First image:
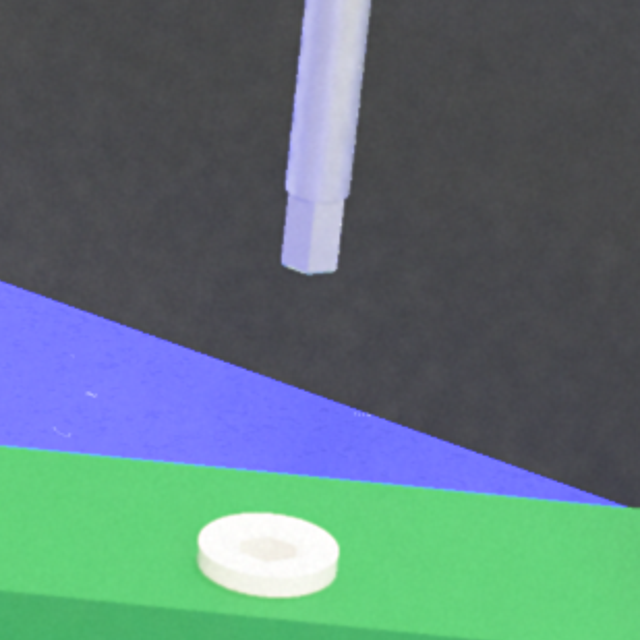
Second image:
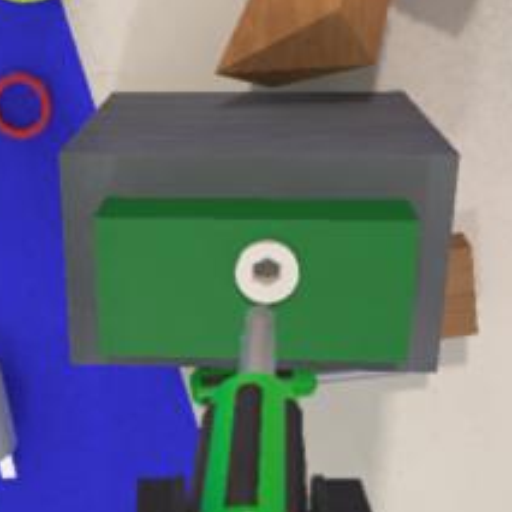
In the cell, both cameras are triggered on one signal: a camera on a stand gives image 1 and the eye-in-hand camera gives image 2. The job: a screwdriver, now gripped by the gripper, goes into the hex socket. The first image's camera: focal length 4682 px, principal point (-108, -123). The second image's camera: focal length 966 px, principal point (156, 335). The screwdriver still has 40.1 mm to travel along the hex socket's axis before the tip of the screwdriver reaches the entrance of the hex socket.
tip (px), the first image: (309, 263)
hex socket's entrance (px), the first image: (268, 545)
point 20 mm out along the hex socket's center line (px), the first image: (280, 401)
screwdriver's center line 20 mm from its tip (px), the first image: (325, 114)
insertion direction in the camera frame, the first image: [-0.05, 0.95, 0.31]
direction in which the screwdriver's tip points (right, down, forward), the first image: [-0.07, 0.94, 0.33]
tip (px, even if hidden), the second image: (260, 318)
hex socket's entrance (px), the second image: (267, 273)
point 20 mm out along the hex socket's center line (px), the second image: (267, 298)
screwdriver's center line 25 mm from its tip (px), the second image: (257, 358)
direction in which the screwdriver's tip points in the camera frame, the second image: [0.12, -0.37, 0.92]
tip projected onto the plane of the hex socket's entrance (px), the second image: (259, 265)
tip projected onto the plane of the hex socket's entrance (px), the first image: (284, 555)

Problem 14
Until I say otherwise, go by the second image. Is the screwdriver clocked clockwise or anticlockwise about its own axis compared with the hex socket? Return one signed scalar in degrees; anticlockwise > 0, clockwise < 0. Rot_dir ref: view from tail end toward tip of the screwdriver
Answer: -1

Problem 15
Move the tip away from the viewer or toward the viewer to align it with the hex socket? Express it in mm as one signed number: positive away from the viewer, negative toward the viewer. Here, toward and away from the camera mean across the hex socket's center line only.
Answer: +2.5

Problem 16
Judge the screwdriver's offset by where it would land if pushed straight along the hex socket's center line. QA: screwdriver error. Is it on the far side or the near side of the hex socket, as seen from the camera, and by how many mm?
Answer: Near side, 2.5 mm

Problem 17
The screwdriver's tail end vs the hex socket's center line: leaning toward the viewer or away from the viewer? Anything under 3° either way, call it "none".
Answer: none

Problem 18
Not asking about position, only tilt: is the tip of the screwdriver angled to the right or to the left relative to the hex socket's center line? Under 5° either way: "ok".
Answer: ok
